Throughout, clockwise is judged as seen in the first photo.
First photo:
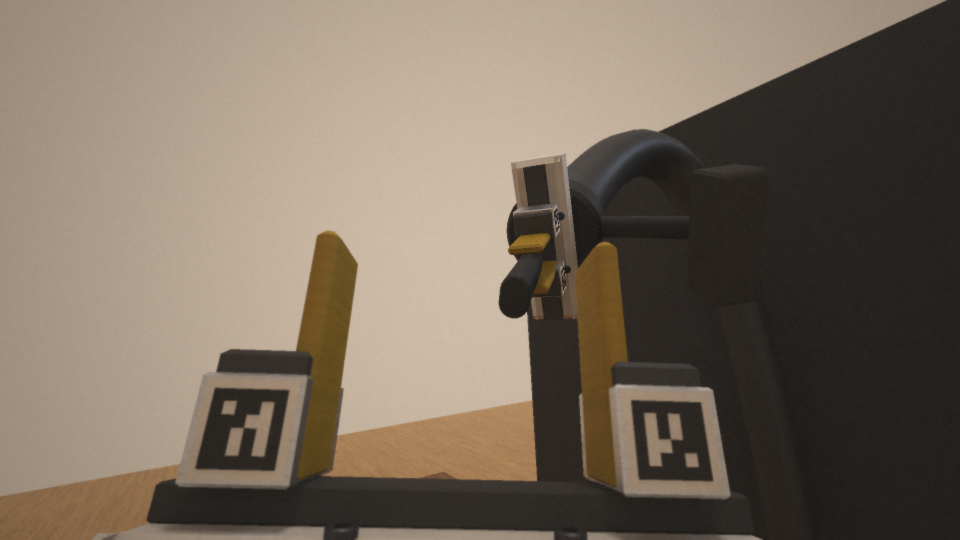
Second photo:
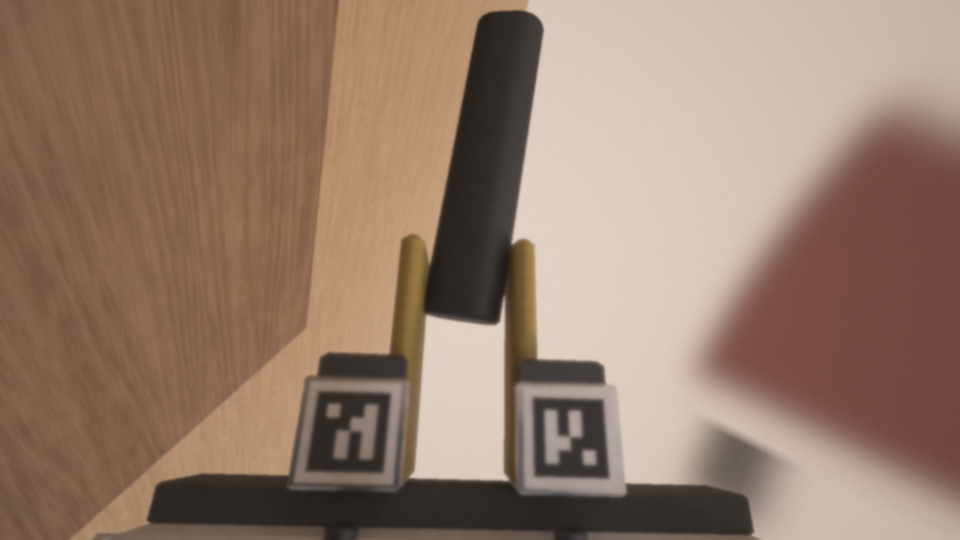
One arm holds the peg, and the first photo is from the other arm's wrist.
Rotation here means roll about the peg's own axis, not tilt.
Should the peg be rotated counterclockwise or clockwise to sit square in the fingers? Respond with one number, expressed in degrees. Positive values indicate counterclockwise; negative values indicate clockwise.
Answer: +14
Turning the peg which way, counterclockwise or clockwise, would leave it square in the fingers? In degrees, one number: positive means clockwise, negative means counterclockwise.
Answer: -14
